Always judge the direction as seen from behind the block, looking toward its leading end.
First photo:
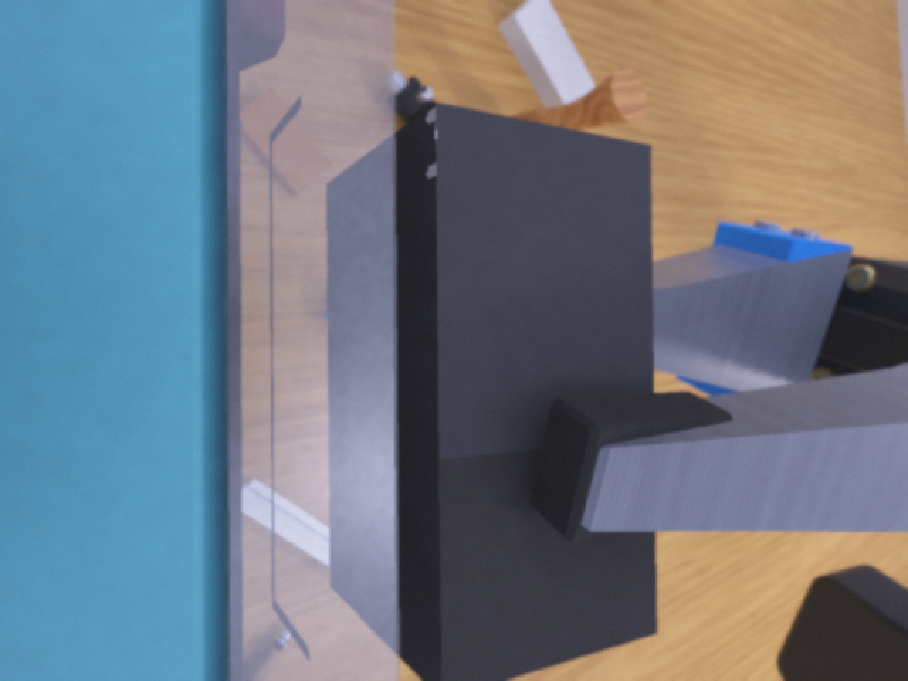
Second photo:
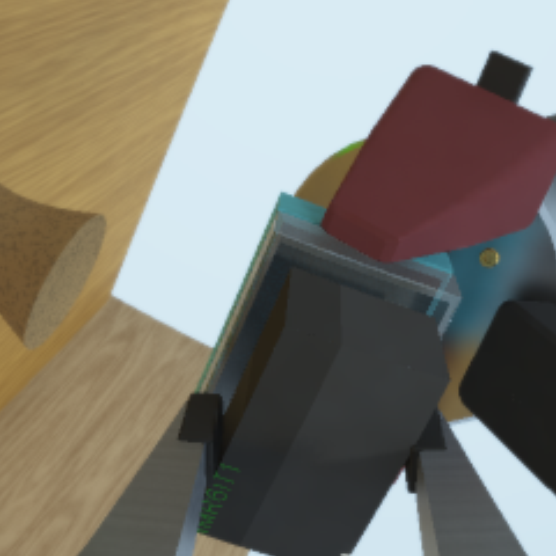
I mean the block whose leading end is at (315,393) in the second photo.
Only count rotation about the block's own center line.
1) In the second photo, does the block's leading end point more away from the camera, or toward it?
away
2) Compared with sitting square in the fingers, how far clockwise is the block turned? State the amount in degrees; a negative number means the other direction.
20
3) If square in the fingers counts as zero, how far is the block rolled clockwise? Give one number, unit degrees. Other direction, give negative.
20
